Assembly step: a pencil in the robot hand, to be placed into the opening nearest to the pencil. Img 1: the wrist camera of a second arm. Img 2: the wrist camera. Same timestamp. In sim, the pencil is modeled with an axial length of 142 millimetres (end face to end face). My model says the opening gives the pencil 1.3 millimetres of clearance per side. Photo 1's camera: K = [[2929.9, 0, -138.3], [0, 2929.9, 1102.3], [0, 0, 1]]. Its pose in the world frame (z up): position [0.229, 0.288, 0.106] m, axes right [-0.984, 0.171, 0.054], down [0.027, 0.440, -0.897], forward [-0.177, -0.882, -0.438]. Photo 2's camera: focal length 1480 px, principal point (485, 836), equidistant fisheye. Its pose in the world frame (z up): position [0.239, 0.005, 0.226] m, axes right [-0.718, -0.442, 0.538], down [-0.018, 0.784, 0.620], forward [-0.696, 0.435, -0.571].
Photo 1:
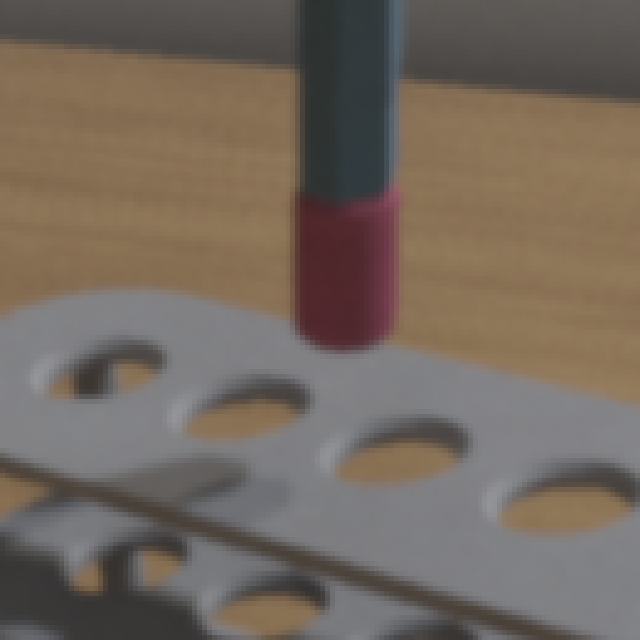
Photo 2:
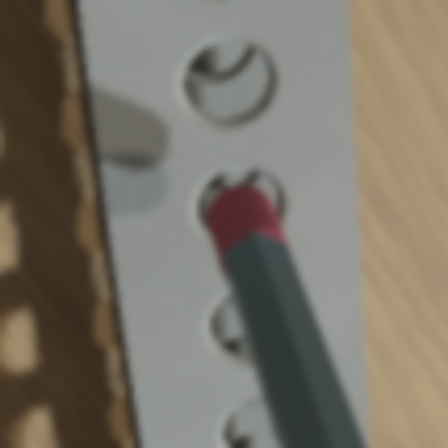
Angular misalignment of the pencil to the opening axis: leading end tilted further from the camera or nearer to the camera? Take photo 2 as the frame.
nearer
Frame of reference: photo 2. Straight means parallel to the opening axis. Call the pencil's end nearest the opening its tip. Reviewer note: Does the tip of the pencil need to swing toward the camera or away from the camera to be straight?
The tip needs to swing 5° away from the camera.
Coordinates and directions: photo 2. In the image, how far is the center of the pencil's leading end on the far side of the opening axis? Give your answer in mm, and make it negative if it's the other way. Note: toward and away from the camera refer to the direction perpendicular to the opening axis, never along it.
-4.1
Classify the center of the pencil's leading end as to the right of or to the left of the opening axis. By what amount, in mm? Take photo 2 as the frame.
0.0 mm
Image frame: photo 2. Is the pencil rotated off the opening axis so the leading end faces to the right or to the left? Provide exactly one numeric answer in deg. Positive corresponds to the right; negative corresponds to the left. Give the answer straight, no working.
-1
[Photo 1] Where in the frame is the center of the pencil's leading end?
(345, 335)
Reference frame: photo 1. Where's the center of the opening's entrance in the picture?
(394, 449)
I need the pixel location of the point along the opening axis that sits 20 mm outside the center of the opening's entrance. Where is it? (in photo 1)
(379, 239)
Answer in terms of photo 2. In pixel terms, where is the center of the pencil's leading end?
(239, 211)
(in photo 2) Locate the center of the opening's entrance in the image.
(238, 208)
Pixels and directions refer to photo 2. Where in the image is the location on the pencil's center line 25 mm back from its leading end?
(271, 305)
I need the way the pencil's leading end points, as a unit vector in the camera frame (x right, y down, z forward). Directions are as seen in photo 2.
[-0.28, -0.76, 0.58]
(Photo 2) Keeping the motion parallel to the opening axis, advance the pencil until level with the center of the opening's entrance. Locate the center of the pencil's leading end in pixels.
(229, 183)
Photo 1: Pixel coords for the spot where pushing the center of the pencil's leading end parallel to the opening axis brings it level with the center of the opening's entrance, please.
(354, 443)
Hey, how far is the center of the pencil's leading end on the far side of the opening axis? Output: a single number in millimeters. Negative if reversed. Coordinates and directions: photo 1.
2.1
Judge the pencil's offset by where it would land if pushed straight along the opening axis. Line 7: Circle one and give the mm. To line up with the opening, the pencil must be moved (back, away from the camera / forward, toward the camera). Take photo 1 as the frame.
Forward, toward the camera, 2.1 mm
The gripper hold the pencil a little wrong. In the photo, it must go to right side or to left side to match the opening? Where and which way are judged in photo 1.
Right side
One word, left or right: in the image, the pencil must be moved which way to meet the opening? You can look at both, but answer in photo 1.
right
